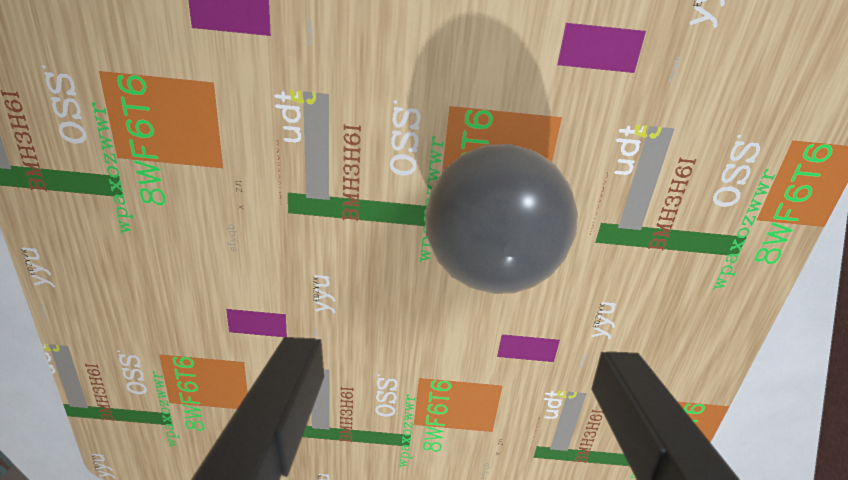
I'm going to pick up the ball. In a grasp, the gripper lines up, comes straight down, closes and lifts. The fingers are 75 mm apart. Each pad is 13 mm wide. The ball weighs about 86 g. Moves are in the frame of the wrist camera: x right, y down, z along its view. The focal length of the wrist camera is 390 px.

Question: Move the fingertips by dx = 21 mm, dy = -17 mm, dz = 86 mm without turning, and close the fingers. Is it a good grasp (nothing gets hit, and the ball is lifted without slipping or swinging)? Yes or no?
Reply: No
